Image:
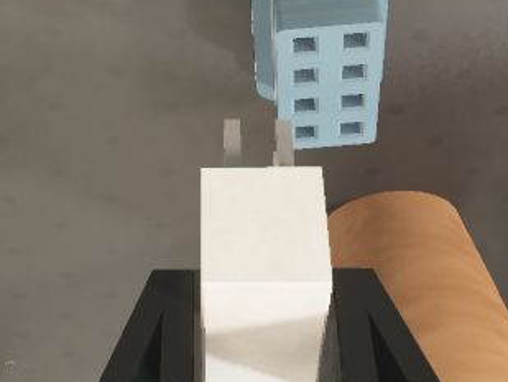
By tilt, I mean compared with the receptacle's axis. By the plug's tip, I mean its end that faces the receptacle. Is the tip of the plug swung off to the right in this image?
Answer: Yes.

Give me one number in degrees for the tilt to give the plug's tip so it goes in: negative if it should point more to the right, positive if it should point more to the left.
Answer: +2°

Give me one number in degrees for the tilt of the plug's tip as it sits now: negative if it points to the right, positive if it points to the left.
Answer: -2°

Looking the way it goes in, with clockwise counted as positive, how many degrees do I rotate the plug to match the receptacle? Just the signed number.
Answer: -4

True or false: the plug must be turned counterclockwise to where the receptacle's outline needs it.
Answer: True

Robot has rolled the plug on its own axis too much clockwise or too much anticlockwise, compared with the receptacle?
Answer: clockwise

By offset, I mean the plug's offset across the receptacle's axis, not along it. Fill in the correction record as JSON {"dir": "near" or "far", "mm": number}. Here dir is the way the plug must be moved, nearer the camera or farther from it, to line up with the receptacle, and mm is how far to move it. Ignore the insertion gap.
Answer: {"dir": "near", "mm": 3.3}

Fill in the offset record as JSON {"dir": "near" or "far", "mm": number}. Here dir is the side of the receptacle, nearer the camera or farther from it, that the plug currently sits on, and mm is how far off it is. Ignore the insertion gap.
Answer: {"dir": "far", "mm": 3.3}

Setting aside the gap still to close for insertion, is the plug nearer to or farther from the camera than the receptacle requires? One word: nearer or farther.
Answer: farther

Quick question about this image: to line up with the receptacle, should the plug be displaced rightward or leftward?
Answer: It should be displaced rightward.

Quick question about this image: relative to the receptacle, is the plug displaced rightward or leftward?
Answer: It's displaced leftward.

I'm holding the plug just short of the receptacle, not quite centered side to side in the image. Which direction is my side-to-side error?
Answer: Leftward.

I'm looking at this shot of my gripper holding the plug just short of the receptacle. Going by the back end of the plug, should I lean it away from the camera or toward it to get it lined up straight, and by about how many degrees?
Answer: Away from the camera, 5°

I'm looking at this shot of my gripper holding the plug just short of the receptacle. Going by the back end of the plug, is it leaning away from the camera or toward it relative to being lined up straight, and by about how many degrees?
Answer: Toward the camera, 5°
